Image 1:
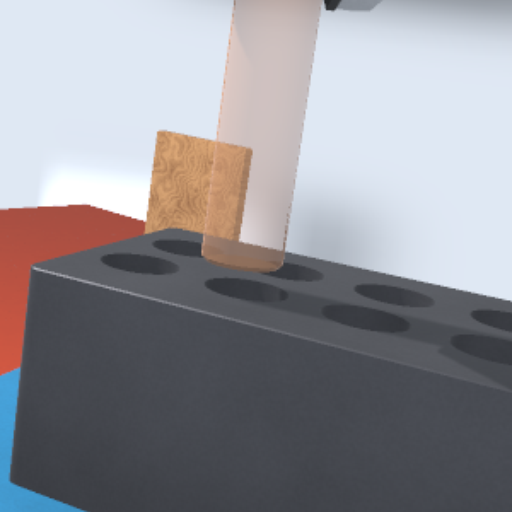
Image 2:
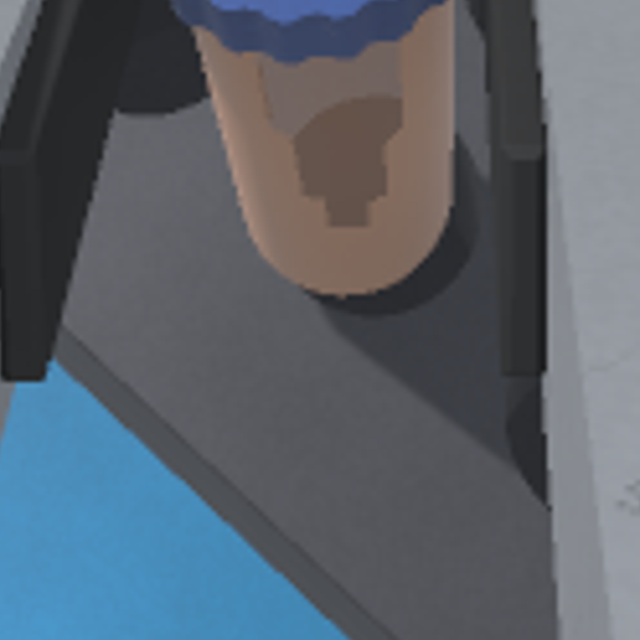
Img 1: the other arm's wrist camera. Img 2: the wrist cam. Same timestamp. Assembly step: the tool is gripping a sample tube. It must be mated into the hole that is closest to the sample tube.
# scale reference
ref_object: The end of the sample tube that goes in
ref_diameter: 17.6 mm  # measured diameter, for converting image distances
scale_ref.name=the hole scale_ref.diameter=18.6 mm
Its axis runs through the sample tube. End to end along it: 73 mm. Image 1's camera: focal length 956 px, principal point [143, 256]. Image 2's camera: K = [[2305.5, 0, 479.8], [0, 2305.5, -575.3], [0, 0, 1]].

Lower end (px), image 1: [241, 263]
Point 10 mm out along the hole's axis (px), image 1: [253, 244]
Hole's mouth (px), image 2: [375, 203]

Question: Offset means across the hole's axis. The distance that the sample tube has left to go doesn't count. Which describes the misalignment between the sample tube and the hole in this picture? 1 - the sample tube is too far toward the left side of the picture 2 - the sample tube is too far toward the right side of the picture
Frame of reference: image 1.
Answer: 1

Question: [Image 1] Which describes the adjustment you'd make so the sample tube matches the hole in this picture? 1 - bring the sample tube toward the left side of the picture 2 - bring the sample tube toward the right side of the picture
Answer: 2
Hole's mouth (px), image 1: [246, 289]
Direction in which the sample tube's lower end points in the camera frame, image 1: [-0.11, 0.97, 0.20]

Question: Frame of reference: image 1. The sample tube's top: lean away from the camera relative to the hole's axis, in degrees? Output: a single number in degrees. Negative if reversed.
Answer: 1
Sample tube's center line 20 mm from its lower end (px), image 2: [338, 117]
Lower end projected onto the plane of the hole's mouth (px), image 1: [237, 288]
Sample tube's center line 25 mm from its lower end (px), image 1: [257, 147]

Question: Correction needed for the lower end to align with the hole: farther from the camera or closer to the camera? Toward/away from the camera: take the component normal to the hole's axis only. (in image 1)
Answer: Farther

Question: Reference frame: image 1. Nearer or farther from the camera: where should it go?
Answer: farther
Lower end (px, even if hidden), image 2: [347, 189]
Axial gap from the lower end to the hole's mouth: 5.8 mm
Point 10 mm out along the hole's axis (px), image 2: [372, 173]
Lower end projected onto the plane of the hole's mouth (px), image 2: [349, 206]

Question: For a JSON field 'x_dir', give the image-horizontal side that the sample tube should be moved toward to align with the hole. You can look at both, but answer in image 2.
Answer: right

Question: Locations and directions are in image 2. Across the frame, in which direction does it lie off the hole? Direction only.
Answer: left
